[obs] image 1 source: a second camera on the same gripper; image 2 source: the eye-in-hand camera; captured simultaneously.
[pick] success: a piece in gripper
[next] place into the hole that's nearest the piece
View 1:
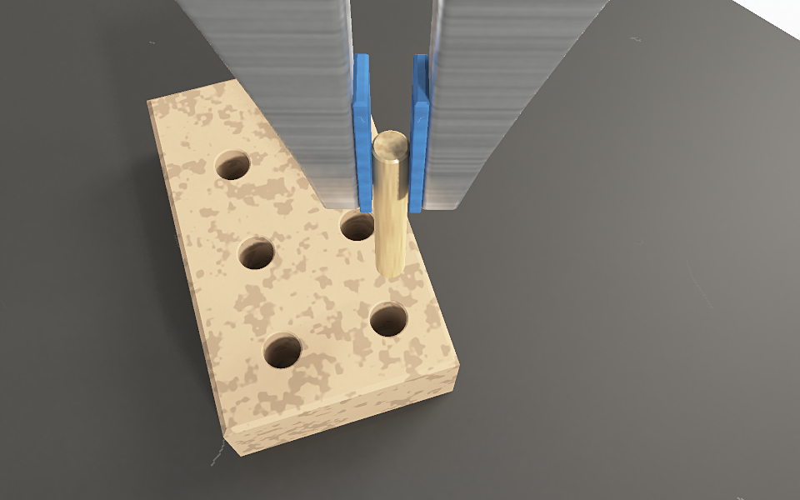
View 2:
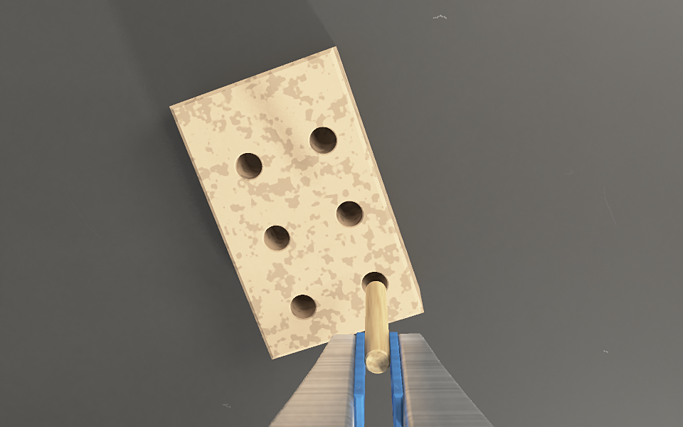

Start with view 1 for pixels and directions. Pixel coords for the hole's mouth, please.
(388, 318)
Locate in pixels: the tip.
(390, 264)
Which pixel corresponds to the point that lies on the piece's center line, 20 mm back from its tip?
(390, 206)
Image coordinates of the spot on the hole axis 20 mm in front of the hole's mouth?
(388, 273)
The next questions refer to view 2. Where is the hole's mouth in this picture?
(374, 284)
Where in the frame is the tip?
(375, 290)
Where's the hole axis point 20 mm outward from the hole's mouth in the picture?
(375, 316)
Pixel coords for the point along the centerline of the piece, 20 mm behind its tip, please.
(376, 326)
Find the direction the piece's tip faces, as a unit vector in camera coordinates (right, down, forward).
[0.04, -0.25, 0.97]
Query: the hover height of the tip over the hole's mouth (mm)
14.3
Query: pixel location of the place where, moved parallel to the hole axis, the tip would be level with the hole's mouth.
(375, 269)
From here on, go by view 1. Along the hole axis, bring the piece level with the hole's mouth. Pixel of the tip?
(390, 297)
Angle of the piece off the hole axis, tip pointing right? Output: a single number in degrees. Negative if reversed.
0
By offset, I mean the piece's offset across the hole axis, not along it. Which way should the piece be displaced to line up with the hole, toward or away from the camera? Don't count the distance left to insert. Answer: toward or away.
toward
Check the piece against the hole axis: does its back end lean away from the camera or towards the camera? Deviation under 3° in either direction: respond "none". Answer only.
none
